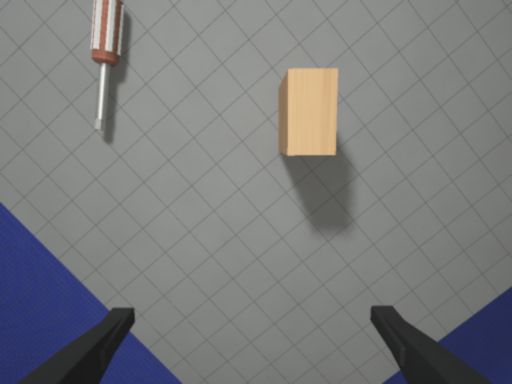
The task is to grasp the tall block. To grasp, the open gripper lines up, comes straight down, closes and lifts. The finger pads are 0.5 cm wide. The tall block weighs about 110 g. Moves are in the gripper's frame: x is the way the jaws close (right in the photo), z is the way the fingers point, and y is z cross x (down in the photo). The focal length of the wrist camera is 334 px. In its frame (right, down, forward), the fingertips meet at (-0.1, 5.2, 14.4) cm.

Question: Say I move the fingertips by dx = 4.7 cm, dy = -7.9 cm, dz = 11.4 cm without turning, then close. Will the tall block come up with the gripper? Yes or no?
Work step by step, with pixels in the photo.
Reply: Open fingertips: (247, 132) and (385, 132)
Their height above the table: 8.2 cm
Way in: clear.
The fingers overlap it by 0.6 cm from their tips.
Width at the pads: 3.4 cm
Once gripped, the pads press on it head-on.
Weight: about 110 g
Center of mass: (303, 116), 1.3 cm horizontally from the middle of where it's gripped
The pads can hold that.
Answer: Yes

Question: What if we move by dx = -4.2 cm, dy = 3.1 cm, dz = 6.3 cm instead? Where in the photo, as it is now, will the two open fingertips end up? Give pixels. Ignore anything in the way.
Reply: (106, 309) and (266, 308)

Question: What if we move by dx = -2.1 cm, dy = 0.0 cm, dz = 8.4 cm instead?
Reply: (147, 251) and (297, 250)
